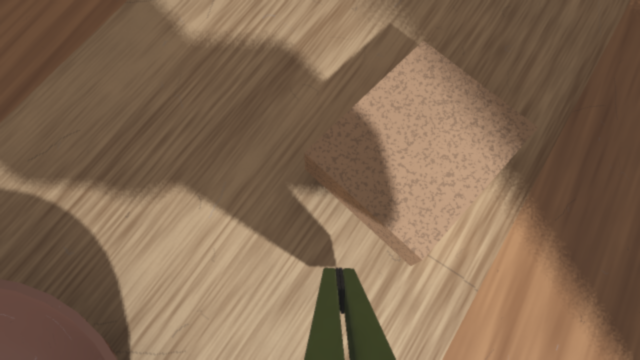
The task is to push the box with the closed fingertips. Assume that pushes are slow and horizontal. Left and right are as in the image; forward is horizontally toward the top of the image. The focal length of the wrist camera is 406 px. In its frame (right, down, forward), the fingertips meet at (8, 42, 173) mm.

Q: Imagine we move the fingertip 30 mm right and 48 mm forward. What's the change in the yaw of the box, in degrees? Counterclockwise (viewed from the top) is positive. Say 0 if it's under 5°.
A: 0

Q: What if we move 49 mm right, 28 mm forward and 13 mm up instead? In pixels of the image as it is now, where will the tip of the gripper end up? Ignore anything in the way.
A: (456, 208)

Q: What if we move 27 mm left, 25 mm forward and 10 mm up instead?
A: (274, 216)

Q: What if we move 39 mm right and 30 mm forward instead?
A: (424, 209)

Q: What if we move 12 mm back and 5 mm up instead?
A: (339, 306)
